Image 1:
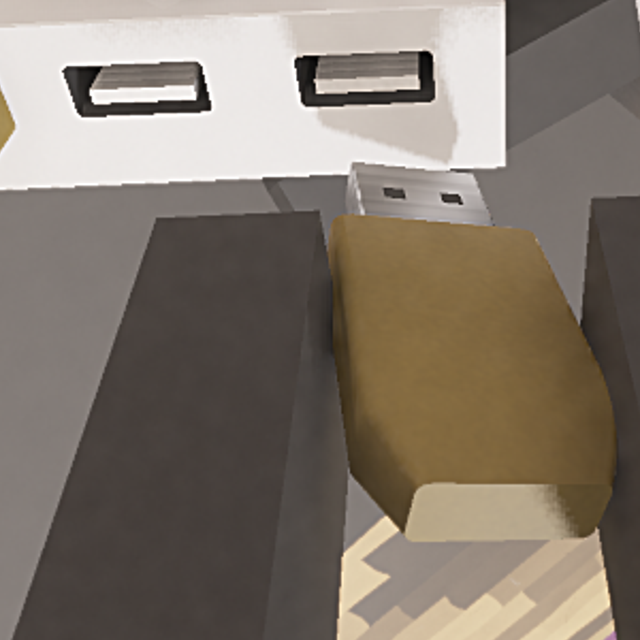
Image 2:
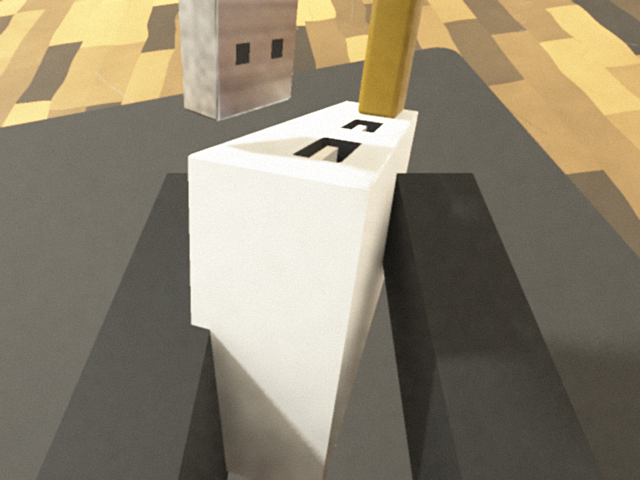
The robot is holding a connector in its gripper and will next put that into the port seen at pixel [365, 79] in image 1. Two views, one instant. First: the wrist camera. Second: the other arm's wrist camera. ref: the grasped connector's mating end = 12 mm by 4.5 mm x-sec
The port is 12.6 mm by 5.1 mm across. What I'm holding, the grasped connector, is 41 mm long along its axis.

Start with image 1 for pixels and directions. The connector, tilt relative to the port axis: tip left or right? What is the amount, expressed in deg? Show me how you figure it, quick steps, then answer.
Tip at x=409, y=187
30 mm back along its center line: x=472, y=393
If it were straight, that would be at x=404, y=419
The difference has a component of 65.0 px right
At about 14.03 px/mm, that's 65.0 / 14.03 = 4.6 mm
Its rear end leans asin(4.6 / 30) = 9° that way, so its tip points left
Answer: Left, 9°
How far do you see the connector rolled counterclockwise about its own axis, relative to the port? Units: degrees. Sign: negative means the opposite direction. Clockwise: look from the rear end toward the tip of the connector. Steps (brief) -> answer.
Across its tip, its midline runs from x=347, y=181 to x=469, y=193
Matched to the port, that would run from x=347, y=195 to x=470, y=179
So it's rolled about 15° clockwise
Answer: -15
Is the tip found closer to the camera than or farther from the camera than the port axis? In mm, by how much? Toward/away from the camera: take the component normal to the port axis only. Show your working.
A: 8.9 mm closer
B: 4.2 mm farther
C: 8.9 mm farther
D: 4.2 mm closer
Image 1: tip at x=409, y=187, port at x=365, y=79
Image 2: tip at x=241, y=104, port at x=331, y=148
Let g be the gap along the axis, d the offset away from image 1's camera, and s the offset to the right in image 1
s ≈ 4.6 mm
In image 1 it looks 9.4 mm out along the axis: 0.45 g + 0.89 d - 0.05 s = 9.4
In image 2 it looks 3.4 mm out along the axis: 0.98 g + 0.07 d - 0.19 s = 3.4
Solving: g = 3.7 mm, d = 8.9 mm
Answer: C
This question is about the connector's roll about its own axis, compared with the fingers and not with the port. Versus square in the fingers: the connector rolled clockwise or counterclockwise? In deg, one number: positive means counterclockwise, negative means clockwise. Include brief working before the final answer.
Across its tip, its midline runs from x=347, y=181 to x=469, y=193
Square in the fingers, that would run from x=347, y=195 to x=470, y=179
So it's rolled about 14° clockwise
Answer: -14
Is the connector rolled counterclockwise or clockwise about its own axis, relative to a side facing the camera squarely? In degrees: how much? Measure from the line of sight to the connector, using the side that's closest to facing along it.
Clockwise, 25°
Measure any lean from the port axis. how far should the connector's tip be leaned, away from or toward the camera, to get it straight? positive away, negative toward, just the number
-5°
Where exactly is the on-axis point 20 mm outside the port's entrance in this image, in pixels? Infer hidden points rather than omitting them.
x=353, y=203
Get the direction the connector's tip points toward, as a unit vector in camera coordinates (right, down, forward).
[-0.20, -0.61, 0.76]
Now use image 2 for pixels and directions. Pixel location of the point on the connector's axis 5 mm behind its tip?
x=242, y=53
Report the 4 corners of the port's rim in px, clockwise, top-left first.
x=290, y=154, x=323, y=136, x=363, y=142, x=340, y=163
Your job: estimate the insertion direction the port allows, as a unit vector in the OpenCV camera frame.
[-0.11, 0.91, 0.41]
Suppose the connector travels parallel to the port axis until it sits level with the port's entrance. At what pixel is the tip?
x=240, y=139
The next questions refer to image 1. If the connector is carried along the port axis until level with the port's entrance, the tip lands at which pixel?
x=409, y=166
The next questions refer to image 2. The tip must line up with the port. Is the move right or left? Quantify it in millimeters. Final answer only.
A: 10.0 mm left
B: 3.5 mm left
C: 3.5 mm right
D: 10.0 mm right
D
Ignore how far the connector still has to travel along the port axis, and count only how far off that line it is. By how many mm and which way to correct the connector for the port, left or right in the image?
10.0 mm right
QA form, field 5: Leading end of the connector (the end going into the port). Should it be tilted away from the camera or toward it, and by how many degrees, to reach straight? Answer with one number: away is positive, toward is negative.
-10°
